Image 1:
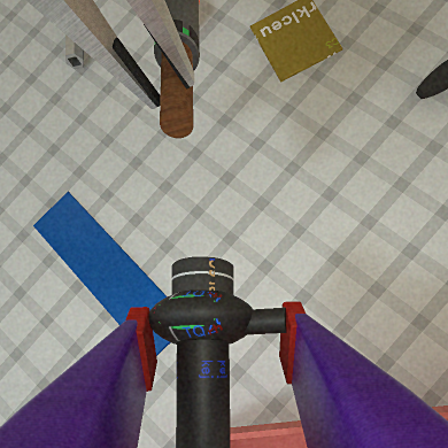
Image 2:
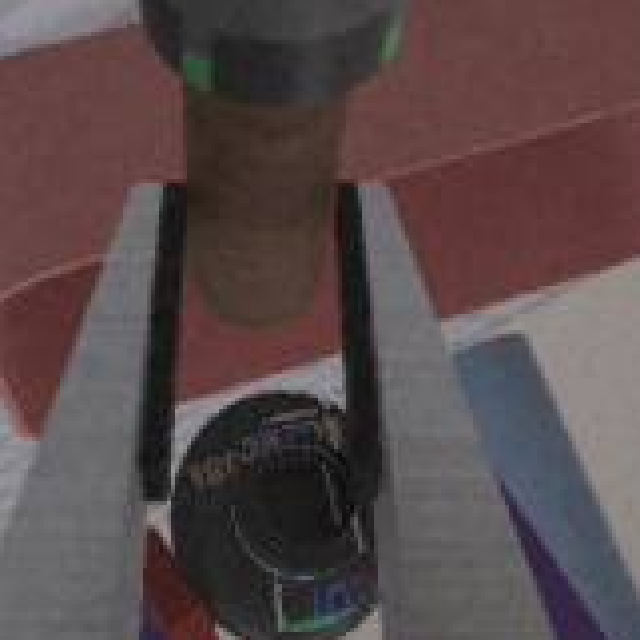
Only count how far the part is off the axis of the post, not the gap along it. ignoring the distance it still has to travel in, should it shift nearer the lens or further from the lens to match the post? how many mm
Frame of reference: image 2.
nearer the lens, 3.0 mm
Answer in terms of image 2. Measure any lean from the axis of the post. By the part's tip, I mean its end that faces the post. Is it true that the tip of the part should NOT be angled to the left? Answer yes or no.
no
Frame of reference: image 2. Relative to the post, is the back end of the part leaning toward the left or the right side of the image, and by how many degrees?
Toward the left side, 8 degrees
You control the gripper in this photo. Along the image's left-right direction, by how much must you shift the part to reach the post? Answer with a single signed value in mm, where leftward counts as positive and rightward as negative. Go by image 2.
+8.6 mm
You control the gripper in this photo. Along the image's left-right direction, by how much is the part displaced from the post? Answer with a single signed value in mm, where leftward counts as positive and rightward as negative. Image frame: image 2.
-8.6 mm
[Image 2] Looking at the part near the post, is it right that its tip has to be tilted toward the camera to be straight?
No
